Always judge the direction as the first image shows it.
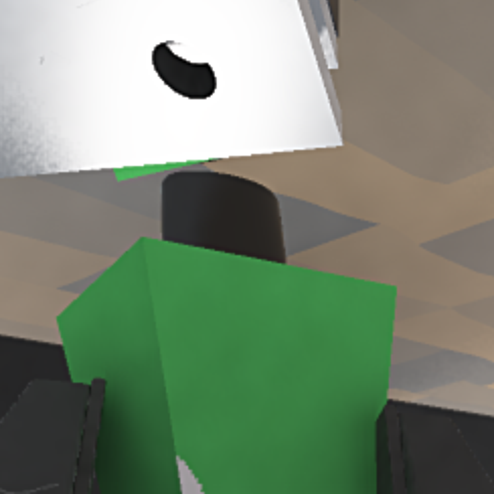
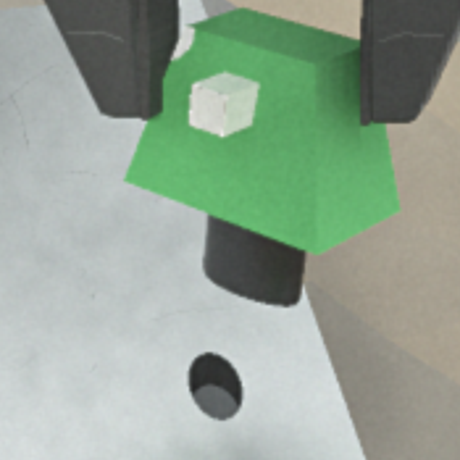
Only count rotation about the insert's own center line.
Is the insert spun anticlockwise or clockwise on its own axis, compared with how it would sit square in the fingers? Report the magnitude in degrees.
clockwise, 24 degrees
